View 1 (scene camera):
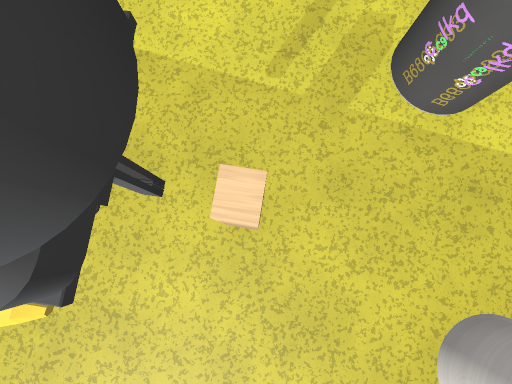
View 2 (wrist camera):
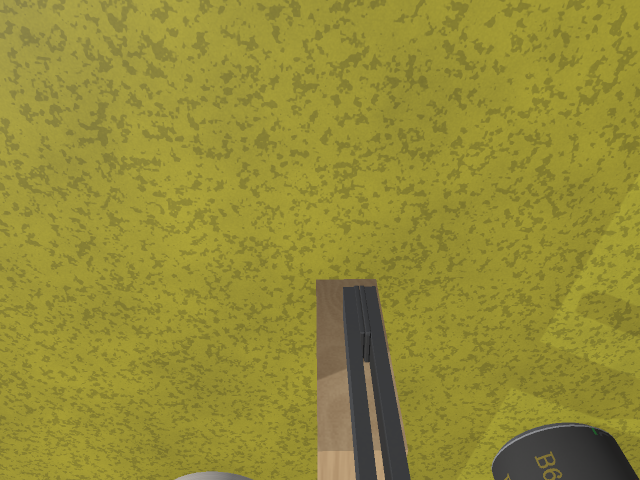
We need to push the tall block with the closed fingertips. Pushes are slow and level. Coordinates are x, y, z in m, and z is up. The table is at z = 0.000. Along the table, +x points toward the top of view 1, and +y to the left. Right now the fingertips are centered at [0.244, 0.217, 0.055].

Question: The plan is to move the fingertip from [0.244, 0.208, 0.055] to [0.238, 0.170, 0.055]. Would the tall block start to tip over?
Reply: Yes
